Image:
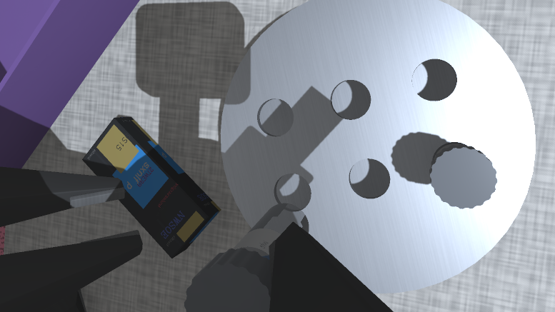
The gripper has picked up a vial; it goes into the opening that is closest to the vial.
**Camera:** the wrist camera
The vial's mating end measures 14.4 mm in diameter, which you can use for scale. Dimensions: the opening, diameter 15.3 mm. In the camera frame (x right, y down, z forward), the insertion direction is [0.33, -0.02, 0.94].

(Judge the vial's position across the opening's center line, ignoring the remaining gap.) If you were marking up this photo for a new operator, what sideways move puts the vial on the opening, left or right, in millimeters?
Left, 8.7 mm
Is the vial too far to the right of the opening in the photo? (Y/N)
Y
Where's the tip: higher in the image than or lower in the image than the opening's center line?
lower
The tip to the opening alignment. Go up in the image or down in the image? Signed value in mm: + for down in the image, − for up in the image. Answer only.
-2.0
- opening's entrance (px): (292, 192)
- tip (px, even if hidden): (286, 225)
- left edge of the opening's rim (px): (274, 191)
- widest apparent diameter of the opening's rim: 39 px
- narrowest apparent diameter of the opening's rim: 36 px
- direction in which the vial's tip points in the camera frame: [0.25, -0.03, 0.97]
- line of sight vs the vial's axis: 18 degrees
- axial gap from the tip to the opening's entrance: 41.9 mm
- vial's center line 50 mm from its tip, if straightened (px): (225, 283)
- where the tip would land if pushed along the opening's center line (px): (313, 199)
